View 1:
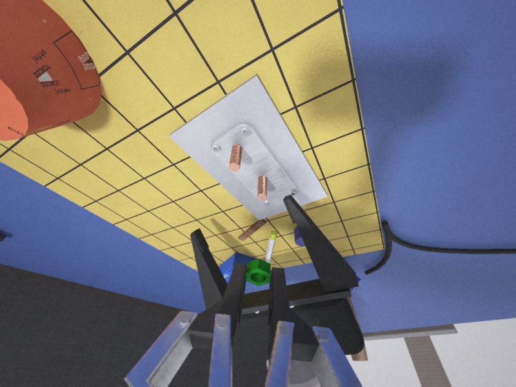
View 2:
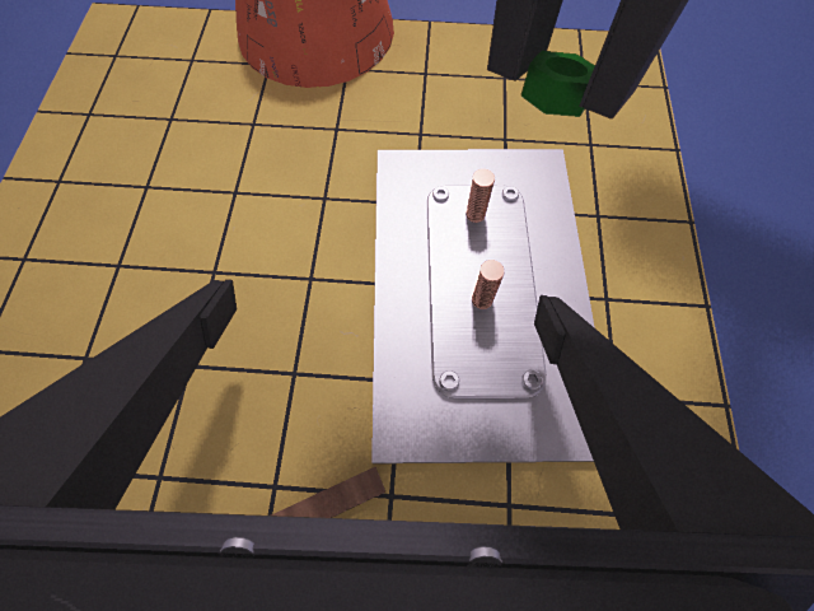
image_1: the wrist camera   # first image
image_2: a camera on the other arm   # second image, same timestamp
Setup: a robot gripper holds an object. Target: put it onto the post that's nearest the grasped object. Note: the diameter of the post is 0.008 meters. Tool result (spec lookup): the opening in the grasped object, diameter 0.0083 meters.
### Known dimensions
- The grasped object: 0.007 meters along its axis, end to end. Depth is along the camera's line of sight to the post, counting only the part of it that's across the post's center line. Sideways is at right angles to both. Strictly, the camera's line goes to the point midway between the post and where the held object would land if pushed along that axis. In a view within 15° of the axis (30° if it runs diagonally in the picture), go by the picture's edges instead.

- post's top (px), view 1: (262, 197)
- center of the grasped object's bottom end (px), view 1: (259, 267)
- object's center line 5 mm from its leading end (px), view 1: (258, 274)
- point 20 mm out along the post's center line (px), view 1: (261, 218)
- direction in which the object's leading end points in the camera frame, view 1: [0.08, -0.52, 0.85]
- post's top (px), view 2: (492, 269)
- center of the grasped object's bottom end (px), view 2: (554, 100)
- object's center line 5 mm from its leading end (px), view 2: (563, 75)
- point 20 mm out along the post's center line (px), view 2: (504, 235)
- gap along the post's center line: 59.5 mm
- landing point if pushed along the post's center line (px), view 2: (502, 248)
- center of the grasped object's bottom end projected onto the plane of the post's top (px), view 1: (260, 190)
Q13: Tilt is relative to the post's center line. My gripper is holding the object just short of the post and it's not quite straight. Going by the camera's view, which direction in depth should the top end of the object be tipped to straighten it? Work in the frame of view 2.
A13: Toward the camera
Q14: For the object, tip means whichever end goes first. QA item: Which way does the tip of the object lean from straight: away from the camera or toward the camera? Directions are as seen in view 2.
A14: The tip leans 16.5° toward the camera.
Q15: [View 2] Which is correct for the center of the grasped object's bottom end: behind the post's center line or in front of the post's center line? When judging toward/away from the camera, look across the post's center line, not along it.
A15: behind
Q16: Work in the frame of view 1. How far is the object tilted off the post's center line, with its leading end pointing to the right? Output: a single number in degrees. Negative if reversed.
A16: 3.3
